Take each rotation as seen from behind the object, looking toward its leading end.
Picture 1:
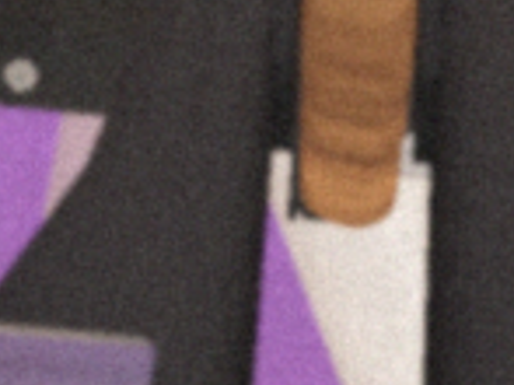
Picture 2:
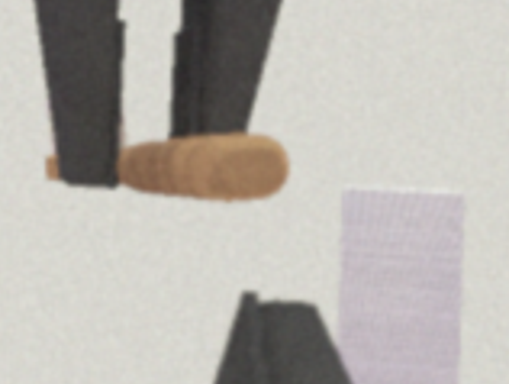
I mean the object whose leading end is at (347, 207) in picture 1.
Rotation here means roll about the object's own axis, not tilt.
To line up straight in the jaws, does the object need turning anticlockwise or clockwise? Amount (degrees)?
8° anticlockwise

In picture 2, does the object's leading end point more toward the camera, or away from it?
Toward
